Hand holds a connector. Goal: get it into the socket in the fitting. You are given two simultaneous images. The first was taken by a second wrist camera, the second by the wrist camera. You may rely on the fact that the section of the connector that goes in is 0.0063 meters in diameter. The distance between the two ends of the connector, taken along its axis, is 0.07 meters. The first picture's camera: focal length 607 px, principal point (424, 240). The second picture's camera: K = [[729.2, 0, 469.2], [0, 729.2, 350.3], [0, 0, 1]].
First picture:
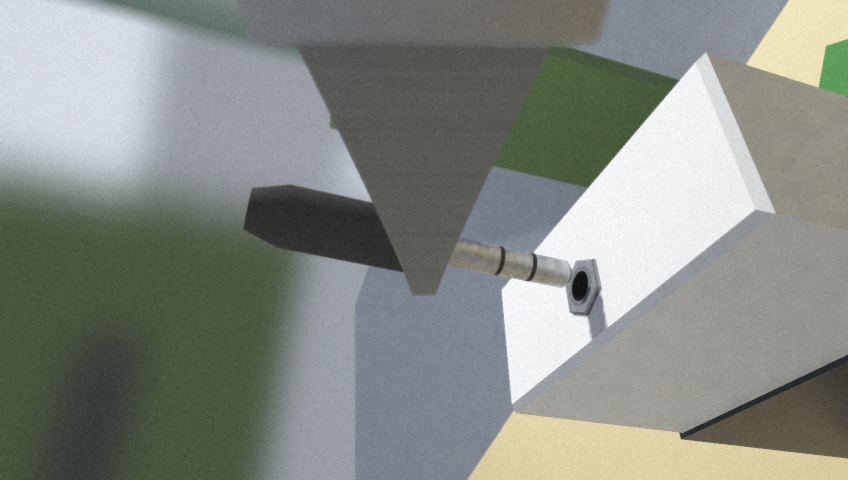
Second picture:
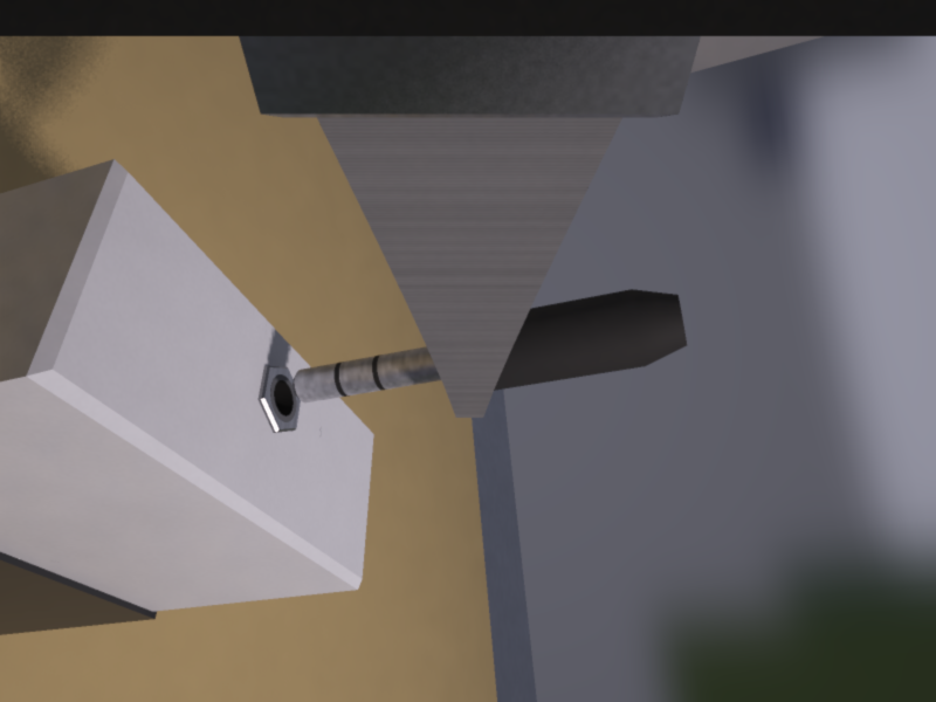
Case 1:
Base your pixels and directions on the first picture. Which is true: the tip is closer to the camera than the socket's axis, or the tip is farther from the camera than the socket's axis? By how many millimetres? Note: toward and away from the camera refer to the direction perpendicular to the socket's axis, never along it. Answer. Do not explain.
closer, 2.3 mm

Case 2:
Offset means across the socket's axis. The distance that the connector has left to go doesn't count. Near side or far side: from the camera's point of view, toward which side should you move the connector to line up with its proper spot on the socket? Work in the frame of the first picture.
Far side

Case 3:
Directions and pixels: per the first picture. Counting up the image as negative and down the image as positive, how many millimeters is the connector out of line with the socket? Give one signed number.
-1.9 mm

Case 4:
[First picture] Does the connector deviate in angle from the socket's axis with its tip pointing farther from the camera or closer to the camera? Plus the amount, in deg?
0 degrees
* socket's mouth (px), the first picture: (580, 286)
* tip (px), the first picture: (566, 274)
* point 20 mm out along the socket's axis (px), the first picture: (500, 271)
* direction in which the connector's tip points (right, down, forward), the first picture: [0.95, 0.20, 0.25]
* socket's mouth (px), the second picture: (283, 398)
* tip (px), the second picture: (298, 386)
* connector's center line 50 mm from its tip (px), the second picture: (561, 341)
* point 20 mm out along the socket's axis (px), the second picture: (379, 380)
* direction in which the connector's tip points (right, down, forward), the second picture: [-0.95, 0.17, 0.27]
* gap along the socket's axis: 5.0 mm
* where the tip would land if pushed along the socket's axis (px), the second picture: (275, 391)
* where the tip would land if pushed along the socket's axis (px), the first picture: (586, 278)

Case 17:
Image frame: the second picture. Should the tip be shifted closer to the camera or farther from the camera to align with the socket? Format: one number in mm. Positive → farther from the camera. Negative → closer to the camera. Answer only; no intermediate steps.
2.6
